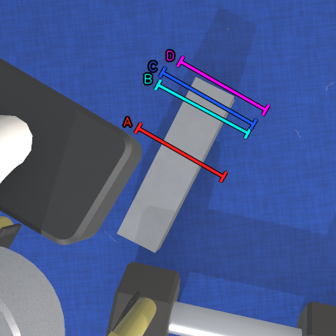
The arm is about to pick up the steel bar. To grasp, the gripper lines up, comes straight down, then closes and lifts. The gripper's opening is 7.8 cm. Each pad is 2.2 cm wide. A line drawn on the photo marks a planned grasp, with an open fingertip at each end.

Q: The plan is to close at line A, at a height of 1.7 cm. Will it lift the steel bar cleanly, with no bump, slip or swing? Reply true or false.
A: true
